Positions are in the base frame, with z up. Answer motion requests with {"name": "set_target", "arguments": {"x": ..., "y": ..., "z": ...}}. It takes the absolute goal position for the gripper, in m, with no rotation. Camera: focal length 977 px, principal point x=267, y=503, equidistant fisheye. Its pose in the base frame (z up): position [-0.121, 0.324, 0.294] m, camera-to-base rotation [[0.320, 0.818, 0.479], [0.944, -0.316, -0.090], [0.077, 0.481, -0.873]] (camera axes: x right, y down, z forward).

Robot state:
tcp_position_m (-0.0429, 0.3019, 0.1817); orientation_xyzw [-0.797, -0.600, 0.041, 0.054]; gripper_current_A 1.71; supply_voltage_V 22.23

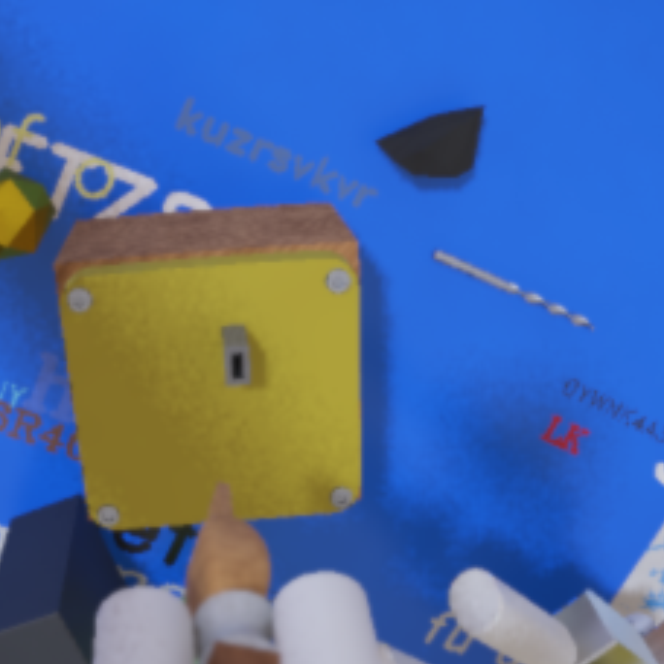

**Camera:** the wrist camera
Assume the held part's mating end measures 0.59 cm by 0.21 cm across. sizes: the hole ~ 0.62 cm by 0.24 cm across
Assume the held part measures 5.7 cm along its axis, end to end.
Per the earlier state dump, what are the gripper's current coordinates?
(-0.0429, 0.3019, 0.1817)
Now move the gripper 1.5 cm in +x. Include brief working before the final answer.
Now at (-0.0429, 0.3019, 0.1817)
Move by (0.0150, 0.0000, 0.0000)
x: -0.0429 + 0.0150 = -0.0279
y: 0.3019 + 0.0000 = 0.3019
z: 0.1817 + 0.0000 = 0.1817
Final answer: {"name": "set_target", "arguments": {"x": -0.0279, "y": 0.3019, "z": 0.1817}}
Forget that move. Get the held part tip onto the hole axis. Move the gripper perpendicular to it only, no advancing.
{"name": "set_target", "arguments": {"x": -0.0392, "y": 0.3075, "z": 0.1817}}
